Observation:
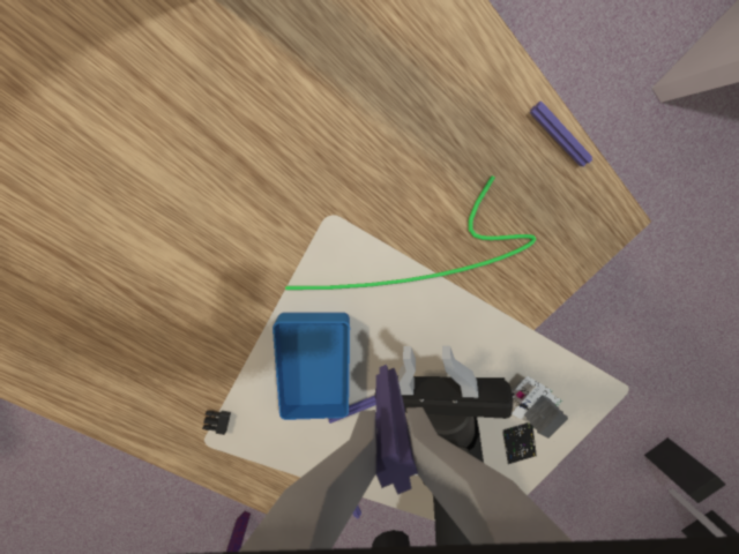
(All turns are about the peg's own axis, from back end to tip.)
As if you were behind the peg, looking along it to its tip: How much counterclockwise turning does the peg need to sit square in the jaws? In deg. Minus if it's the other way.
-19
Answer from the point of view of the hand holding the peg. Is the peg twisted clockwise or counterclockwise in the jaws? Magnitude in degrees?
Counterclockwise, 19 deg
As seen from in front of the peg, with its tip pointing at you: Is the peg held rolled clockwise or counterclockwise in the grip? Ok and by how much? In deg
Clockwise, 19 deg
